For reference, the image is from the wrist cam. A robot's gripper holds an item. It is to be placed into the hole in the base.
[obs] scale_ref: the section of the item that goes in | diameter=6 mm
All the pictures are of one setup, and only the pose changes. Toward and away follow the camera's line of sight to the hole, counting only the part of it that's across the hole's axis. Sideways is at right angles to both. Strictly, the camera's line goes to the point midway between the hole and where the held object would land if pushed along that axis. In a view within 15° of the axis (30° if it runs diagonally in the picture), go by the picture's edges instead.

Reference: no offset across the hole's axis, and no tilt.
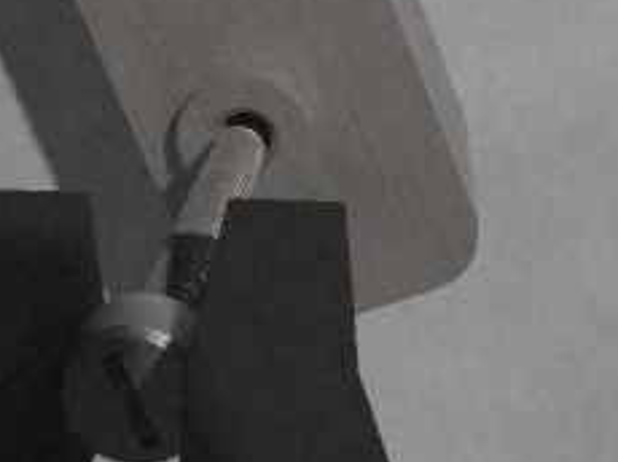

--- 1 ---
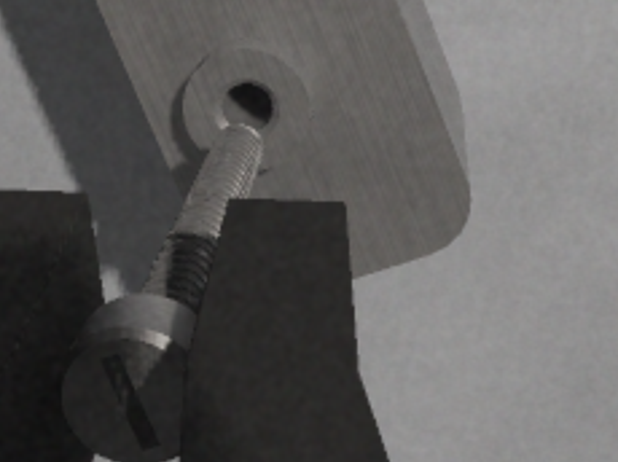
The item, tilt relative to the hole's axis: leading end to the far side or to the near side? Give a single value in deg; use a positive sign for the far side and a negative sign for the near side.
-0.5
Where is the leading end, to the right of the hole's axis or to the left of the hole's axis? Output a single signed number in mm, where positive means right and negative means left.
1.0

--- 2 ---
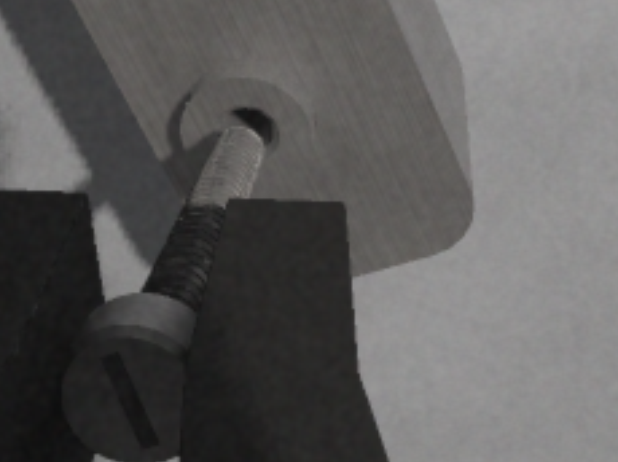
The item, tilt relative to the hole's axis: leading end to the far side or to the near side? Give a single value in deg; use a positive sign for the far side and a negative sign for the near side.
10.6

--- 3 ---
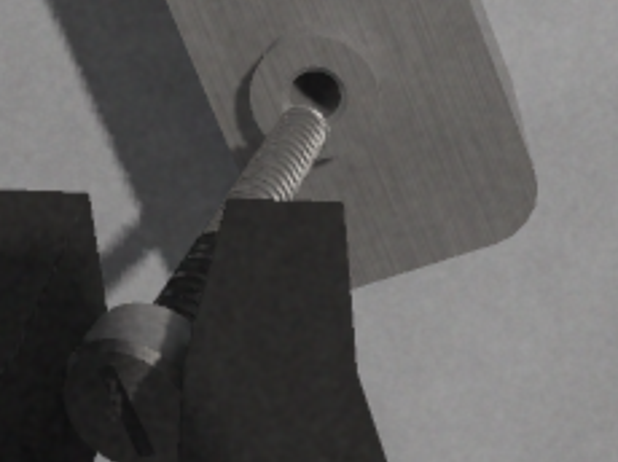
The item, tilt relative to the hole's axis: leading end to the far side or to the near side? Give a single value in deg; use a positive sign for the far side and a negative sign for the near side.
-8.2
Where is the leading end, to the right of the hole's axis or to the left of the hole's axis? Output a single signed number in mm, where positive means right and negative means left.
0.0

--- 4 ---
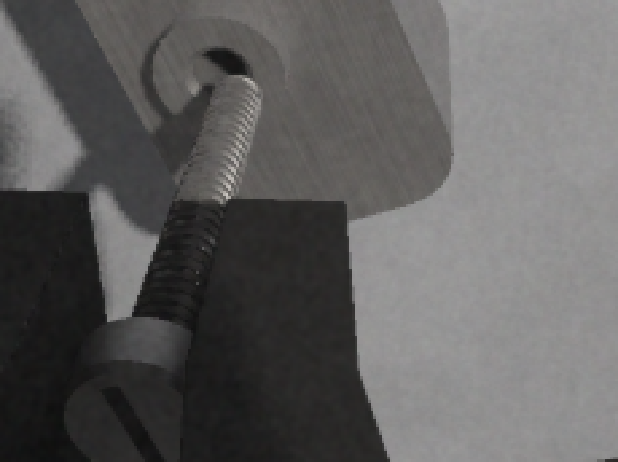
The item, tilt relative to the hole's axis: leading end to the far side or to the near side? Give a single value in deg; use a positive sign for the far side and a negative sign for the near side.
0.0
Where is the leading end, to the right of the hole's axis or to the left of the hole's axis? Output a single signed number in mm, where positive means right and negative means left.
2.8

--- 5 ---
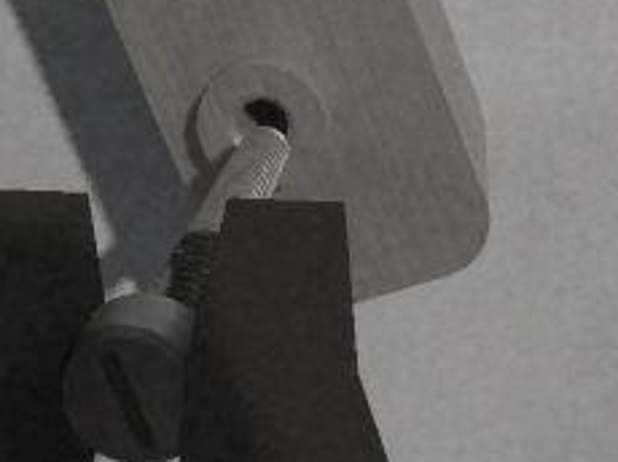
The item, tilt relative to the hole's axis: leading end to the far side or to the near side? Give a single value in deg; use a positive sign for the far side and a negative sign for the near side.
-1.0
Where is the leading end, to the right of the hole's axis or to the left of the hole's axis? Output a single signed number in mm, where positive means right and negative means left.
1.6

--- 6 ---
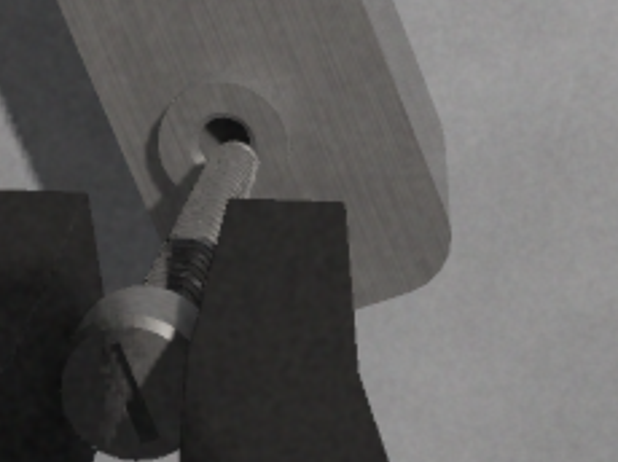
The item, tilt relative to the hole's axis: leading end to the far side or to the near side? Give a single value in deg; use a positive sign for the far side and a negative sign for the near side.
2.0
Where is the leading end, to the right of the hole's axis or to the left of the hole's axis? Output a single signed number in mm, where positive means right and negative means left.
2.2

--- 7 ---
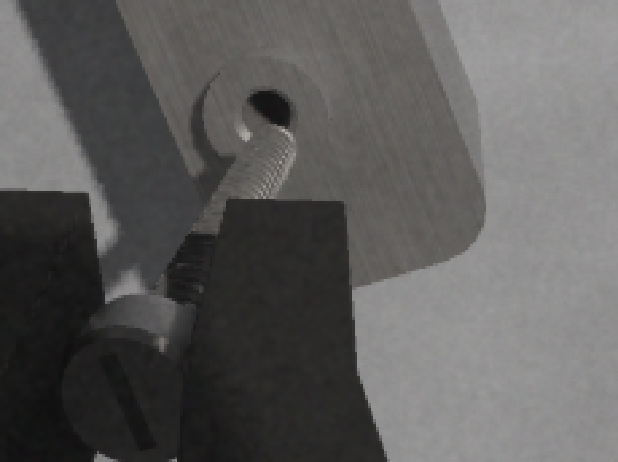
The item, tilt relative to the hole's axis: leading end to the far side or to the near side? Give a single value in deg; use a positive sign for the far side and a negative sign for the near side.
-2.0
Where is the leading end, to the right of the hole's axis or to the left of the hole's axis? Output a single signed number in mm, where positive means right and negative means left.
2.4
